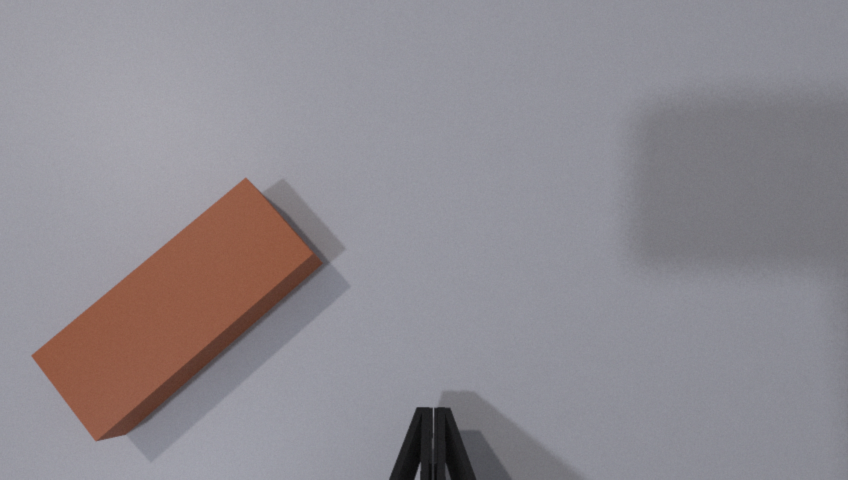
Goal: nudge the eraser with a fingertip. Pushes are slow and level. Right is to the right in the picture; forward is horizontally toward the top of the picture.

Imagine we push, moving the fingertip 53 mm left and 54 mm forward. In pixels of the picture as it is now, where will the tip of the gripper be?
[200, 180]

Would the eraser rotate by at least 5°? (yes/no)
yes
